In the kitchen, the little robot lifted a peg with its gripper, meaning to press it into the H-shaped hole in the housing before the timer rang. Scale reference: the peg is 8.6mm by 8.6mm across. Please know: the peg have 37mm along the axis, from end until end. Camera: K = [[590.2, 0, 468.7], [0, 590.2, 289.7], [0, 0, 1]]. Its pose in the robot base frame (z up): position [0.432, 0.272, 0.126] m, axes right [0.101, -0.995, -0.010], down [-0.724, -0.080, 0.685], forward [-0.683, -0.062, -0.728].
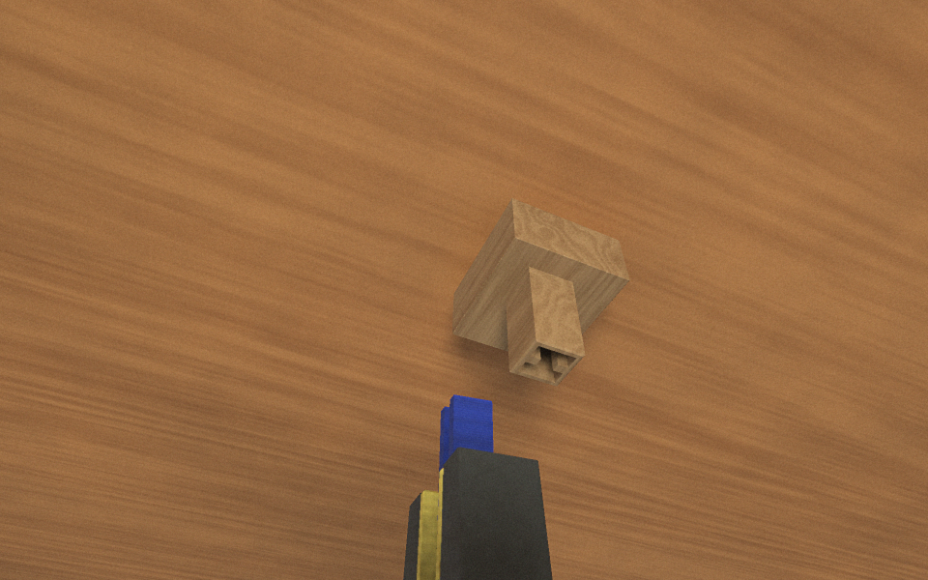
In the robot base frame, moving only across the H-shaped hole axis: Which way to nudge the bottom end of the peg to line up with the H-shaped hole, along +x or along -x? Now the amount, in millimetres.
3.9 mm +x
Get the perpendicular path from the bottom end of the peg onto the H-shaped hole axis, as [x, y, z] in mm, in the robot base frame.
[3.9, -17.8, 0.0]
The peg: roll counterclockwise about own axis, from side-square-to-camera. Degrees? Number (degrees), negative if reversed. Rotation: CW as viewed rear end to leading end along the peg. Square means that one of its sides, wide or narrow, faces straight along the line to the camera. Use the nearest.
-21
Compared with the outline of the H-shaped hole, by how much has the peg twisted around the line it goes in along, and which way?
Anticlockwise, 4°.
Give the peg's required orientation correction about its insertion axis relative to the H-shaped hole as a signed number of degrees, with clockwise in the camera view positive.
4°
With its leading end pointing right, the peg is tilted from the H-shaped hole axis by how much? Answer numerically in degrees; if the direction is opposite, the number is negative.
0
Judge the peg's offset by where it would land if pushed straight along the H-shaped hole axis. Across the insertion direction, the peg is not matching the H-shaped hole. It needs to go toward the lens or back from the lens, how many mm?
Toward the lens, 0.8 mm.
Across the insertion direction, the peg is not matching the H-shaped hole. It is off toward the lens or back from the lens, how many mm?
Back from the lens, 0.8 mm.
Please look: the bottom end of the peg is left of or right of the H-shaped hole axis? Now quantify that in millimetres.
18.2 mm left
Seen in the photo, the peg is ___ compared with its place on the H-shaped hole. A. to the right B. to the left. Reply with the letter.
B
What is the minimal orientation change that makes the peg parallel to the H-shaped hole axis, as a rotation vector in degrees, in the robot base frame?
[-2, 10, 0]
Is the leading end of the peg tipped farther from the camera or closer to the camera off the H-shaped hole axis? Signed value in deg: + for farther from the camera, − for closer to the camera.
-10
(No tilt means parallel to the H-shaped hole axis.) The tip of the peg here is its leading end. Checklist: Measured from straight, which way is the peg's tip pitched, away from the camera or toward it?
The tip is pitched 10° toward the camera.
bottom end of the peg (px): [466, 406]
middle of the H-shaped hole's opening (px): [546, 364]
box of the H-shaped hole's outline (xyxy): [519, 346, 574, 382]
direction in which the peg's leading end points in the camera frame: [0.00, -0.80, 0.60]
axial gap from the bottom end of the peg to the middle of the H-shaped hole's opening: 9.9 mm
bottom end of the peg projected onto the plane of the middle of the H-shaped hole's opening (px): [466, 370]
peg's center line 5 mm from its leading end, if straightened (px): [465, 426]
